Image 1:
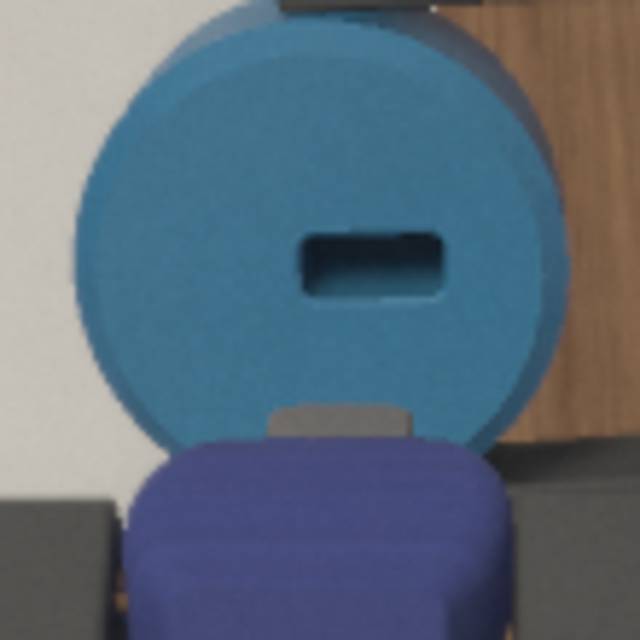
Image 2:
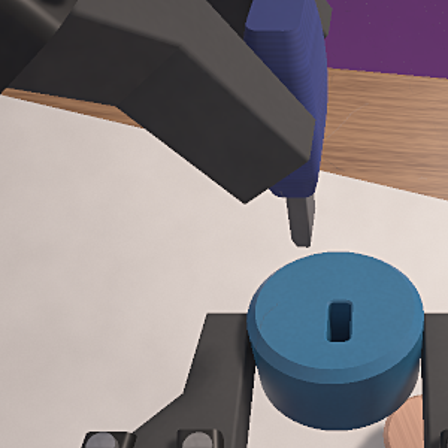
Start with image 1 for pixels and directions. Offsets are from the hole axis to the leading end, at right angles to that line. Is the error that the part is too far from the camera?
Yes
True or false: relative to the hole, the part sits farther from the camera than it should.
True
